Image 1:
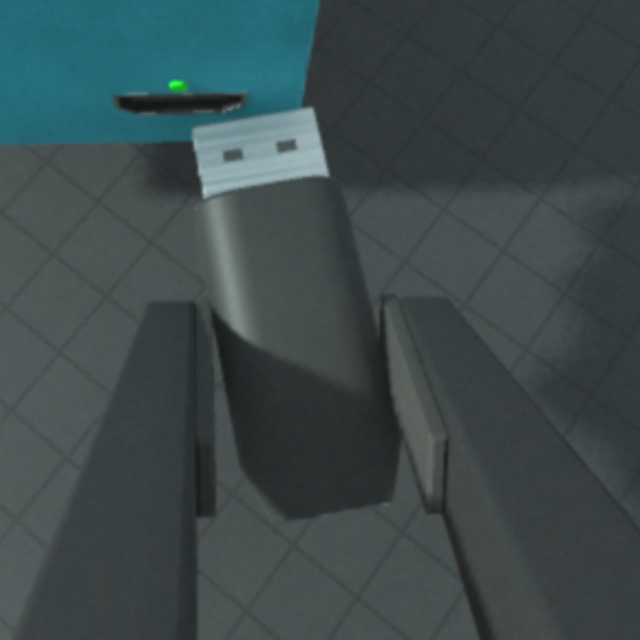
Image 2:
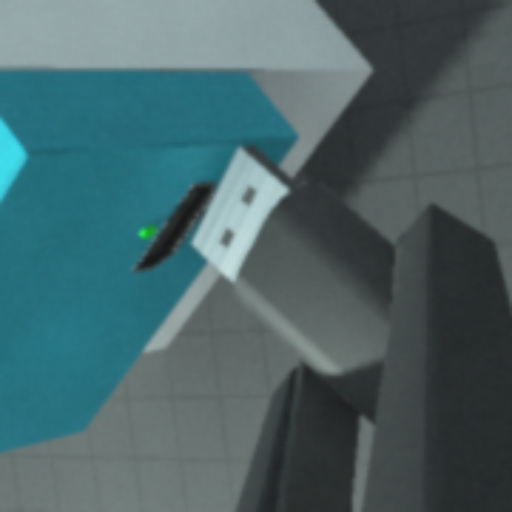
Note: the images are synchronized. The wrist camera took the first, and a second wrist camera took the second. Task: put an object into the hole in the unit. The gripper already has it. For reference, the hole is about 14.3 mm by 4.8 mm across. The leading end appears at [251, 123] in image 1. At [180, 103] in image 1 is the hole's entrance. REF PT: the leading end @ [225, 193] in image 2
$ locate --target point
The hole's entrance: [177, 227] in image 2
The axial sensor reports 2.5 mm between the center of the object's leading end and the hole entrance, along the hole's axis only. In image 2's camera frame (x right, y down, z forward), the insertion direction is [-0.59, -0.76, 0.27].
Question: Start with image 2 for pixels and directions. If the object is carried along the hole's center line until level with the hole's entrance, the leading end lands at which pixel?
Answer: [213, 178]
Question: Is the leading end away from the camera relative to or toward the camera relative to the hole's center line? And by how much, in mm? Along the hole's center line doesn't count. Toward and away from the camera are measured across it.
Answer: 4.4 mm toward
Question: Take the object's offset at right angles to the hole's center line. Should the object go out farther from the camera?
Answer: Yes
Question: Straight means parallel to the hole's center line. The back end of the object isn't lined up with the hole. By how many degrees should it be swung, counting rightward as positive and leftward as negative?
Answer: -9°
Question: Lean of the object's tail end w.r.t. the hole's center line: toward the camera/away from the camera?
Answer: toward
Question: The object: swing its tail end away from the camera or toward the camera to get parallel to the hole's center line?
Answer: away
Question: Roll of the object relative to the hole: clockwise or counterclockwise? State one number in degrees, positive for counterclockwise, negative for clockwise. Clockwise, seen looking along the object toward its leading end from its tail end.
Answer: 0
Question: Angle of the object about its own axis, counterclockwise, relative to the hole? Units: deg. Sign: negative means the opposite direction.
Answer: 0
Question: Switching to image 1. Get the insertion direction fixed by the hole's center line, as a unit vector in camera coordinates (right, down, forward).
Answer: [-0.01, -0.91, 0.40]
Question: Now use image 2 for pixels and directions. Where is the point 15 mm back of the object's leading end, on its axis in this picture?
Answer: [312, 271]
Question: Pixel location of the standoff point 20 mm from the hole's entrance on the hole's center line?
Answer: [272, 350]
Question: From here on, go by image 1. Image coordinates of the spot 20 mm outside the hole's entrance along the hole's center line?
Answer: [182, 269]
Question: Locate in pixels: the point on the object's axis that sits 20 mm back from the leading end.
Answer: [286, 290]
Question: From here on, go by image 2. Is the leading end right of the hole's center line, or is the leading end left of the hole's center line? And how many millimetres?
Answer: 7.0 mm right
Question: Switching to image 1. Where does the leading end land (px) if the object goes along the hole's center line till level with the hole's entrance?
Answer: [251, 103]
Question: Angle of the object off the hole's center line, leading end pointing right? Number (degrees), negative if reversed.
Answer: -9
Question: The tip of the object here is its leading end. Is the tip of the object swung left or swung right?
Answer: It's swung left.
